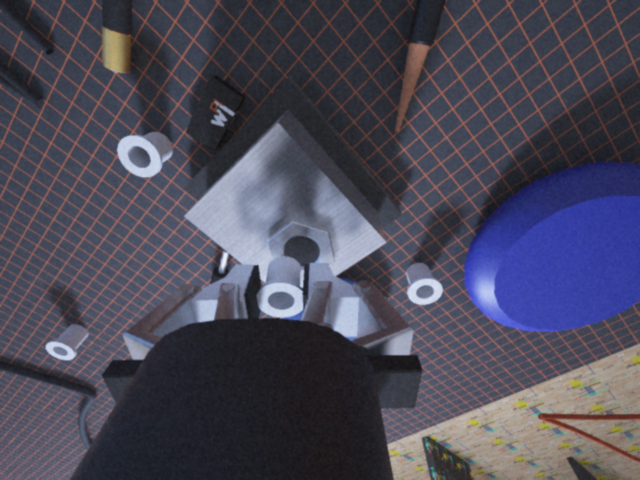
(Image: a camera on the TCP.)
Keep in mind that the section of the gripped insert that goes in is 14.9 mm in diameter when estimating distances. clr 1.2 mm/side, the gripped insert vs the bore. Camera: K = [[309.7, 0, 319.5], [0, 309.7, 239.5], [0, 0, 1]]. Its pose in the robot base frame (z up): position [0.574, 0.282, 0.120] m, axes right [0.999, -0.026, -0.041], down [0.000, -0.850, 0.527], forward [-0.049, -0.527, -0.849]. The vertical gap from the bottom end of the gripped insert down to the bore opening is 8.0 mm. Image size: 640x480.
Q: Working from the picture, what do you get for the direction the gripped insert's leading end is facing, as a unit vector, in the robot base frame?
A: [-0.06, 0.08, -0.99]
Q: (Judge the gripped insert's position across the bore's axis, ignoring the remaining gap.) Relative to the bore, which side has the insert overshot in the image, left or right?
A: Left
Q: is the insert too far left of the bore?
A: yes
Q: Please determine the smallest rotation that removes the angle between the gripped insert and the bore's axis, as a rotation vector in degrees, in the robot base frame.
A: [-5, -4, 0]
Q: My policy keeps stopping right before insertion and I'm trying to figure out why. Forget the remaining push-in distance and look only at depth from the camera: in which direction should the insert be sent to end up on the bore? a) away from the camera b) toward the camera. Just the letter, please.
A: b
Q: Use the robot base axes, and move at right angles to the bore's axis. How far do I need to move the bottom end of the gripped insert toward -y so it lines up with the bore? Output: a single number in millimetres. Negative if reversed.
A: -3.3
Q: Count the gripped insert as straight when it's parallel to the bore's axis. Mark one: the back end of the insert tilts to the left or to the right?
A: right
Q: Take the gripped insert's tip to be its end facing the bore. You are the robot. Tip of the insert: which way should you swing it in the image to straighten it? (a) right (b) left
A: a
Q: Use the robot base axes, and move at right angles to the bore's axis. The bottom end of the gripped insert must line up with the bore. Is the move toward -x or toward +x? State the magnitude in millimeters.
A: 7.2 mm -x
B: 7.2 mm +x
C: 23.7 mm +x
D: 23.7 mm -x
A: B
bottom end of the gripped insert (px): [284, 268]
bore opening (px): [301, 253]
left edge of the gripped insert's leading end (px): [268, 266]
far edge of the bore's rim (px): [298, 267]
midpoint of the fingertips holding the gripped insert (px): [283, 281]
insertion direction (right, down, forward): [0.04, -0.53, 0.85]
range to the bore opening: 14.5 cm
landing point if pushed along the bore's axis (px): [286, 258]
